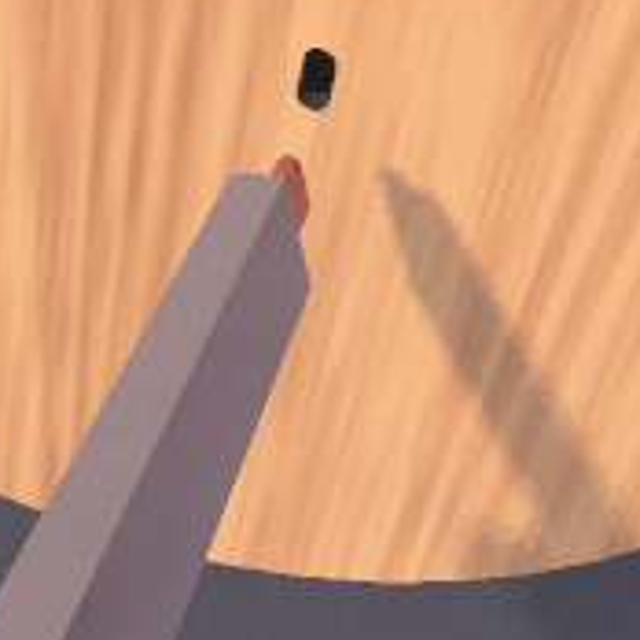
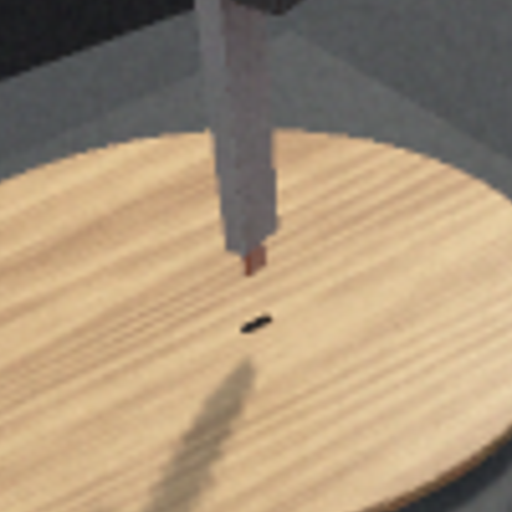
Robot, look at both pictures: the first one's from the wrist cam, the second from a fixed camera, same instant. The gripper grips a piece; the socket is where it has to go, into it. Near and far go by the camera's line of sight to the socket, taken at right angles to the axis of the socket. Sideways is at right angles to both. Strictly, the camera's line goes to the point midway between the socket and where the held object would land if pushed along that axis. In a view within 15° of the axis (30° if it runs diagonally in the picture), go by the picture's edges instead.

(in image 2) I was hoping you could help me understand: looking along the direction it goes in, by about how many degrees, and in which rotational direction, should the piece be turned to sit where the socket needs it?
20° clockwise

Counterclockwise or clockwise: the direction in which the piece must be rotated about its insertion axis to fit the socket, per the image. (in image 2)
clockwise

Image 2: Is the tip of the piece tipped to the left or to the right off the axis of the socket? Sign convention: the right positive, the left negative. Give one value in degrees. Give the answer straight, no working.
-1

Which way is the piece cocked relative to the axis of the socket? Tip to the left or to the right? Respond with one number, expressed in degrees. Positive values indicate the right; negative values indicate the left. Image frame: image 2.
-1

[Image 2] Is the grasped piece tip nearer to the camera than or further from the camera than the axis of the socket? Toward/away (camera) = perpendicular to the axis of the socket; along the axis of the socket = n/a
nearer

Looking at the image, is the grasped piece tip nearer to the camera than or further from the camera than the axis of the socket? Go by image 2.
nearer

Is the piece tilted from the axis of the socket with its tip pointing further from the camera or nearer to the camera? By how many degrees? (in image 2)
nearer, 4 degrees

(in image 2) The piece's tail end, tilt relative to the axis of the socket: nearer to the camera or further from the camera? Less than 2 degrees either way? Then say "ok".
further
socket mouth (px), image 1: (316, 80)
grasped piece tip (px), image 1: (294, 184)
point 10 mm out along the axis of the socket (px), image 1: (284, 164)
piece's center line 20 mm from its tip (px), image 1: (208, 369)
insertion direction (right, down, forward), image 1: [0.10, -0.73, 0.67]
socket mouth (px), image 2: (256, 324)
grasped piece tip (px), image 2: (254, 269)
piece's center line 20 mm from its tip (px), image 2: (245, 163)
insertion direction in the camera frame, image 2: [0.03, 0.84, 0.54]
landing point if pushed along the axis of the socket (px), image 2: (260, 327)
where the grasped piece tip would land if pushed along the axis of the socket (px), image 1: (331, 85)

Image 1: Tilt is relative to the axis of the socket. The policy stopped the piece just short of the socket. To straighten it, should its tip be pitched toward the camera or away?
Its tip should be pitched toward the camera.

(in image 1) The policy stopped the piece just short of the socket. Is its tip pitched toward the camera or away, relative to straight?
Its tip is pitched away from the camera.
